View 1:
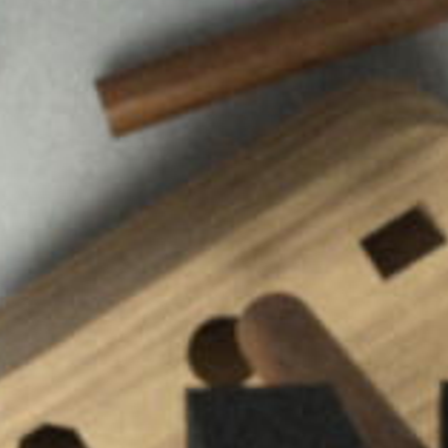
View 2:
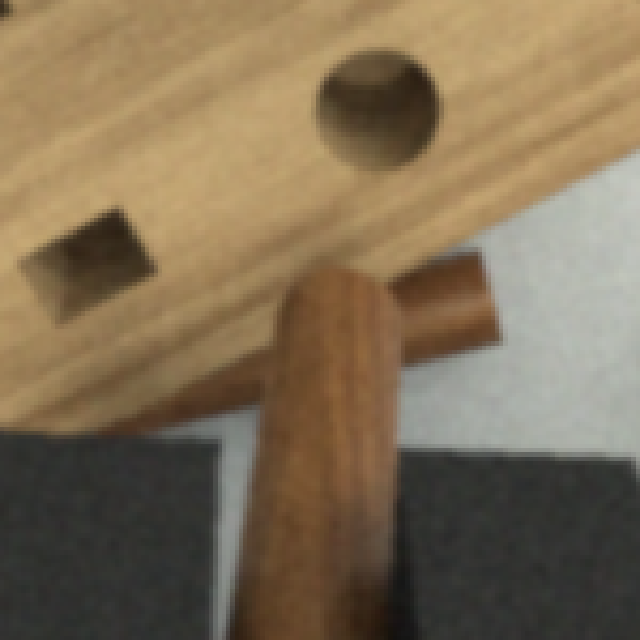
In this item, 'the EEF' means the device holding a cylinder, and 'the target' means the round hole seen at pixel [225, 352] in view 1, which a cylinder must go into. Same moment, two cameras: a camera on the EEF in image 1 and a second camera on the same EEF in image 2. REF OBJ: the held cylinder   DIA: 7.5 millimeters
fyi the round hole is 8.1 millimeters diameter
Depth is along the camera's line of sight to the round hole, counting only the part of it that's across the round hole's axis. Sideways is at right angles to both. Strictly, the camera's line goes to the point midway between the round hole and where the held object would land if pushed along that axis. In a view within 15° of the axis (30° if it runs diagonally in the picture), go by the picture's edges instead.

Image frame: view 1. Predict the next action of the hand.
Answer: Swing the cylinder's tail end 3 degrees to the left, pivoting on its tip. Move the cylinder 0.5 cm to the left and 0.6 cm away from the viewer. Then push it straight in.

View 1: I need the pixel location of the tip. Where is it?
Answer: (276, 330)

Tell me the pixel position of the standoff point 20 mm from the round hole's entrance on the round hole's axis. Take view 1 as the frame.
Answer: (249, 412)

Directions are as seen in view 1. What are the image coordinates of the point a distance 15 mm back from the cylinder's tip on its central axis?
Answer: (311, 376)

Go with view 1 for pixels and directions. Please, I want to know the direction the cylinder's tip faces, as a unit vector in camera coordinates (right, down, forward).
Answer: [-0.04, -0.24, 0.97]

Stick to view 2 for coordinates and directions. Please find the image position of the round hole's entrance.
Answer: (377, 111)

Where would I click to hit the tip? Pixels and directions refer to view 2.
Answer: (338, 327)

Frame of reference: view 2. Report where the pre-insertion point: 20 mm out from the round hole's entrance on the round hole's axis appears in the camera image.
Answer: (391, 204)

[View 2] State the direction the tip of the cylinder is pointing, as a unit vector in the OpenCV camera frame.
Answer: [0.10, -0.35, 0.93]

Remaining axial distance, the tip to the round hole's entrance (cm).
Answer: 1.9 cm

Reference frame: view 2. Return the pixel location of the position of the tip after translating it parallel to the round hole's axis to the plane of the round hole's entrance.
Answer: (330, 225)

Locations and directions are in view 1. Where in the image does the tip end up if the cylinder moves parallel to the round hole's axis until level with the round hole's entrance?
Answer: (250, 279)

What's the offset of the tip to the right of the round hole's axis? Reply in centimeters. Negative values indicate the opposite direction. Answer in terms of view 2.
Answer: -0.4

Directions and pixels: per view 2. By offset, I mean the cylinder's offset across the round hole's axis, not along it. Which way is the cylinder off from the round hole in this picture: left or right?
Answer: left
